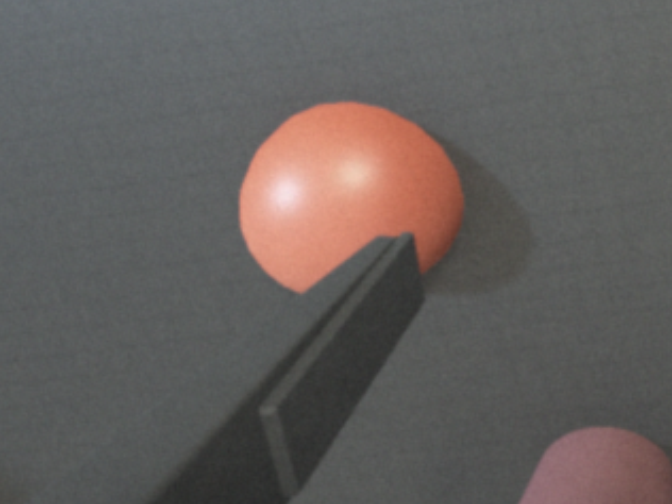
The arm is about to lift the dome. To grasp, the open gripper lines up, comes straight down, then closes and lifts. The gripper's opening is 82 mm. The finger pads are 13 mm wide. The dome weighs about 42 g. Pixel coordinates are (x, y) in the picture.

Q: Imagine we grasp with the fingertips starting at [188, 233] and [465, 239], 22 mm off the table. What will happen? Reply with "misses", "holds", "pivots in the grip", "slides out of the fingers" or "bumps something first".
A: slides out of the fingers
